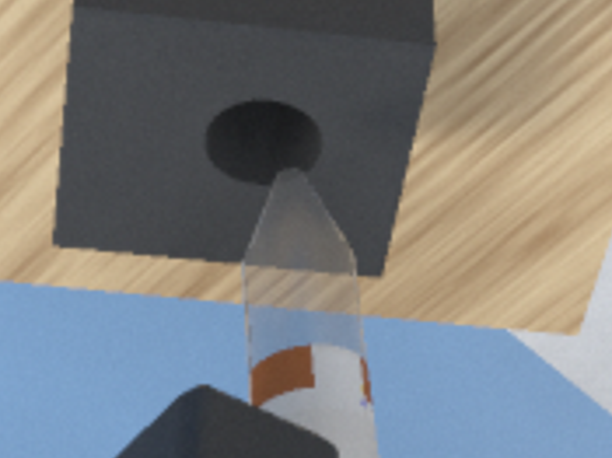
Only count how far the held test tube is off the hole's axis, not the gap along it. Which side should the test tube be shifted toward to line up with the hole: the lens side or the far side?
the far side
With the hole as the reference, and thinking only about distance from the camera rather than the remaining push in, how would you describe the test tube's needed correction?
Further from the camera
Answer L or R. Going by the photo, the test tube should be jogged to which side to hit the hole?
L
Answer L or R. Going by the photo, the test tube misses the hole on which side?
R
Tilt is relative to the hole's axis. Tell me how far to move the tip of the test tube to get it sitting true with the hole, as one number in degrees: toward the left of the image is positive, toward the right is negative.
-6°
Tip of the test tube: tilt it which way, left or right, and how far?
6° to the right
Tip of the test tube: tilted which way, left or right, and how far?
6° to the left
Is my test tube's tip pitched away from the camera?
No.
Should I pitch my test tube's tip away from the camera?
Yes.
